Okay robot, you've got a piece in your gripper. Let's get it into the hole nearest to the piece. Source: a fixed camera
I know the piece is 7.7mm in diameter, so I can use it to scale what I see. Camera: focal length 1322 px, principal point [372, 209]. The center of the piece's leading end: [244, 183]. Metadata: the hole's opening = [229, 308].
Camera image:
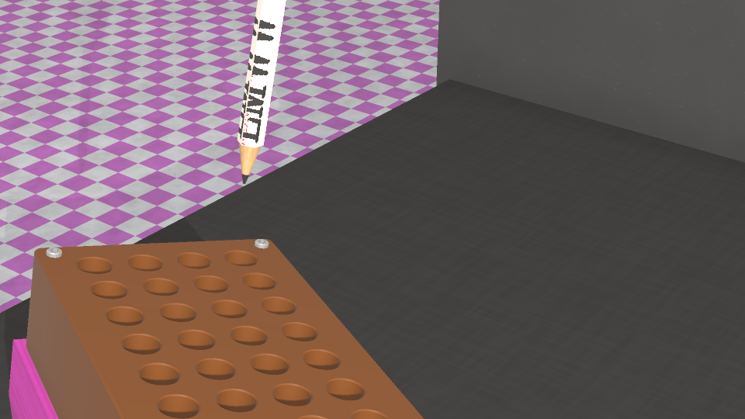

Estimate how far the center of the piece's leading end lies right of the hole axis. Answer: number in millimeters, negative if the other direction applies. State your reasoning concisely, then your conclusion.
Leading end at [244, 183], hole at [229, 308]
Gap along the axis ≈ 44.1 mm
Pushed straight in, it lands at [224, 316]
Its miss has a component of 4.1 px left
Scale that way ≈ 3.29 px/mm
Offset = 4.1 / 3.29 = 1.2 mm
Answer: -1.2
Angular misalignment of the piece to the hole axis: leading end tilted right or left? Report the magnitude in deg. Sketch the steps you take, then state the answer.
Leading end at [244, 183]
50 mm back along its center line: [269, 18]
If it were straight, that would be at [269, 18]
The difference has a component of 0.0 px right
At about 3.63 px/mm, that's 0.0 / 3.63 = 0.0 mm
Its back end leans asin(0.0 / 50) = 0° that way
Answer: 0°
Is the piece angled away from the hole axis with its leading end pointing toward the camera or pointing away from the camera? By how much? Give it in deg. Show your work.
If it were straight, the piece would be seen about 68° from end-on
It's seen about 68° from end-on
Its back end leans 68 - 68 = 0°
Answer: 0°
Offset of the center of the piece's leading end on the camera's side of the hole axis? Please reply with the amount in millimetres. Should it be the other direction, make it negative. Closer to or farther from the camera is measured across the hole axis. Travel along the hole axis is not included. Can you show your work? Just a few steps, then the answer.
Leading end at [244, 183], hole at [229, 308]
Gap along the axis ≈ 44.1 mm
Pushed straight in, it lands at [224, 316]
Its miss has a component of 7.8 px toward the camera
Scale that way ≈ 1.54 px/mm
Offset = 7.8 / 1.54 = 5.1 mm
Answer: +5.1
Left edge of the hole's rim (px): [211, 306]
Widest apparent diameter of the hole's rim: 36 px
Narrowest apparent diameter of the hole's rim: 17 px
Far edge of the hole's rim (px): [230, 300]
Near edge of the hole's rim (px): [228, 317]
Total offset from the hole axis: 5.3 mm
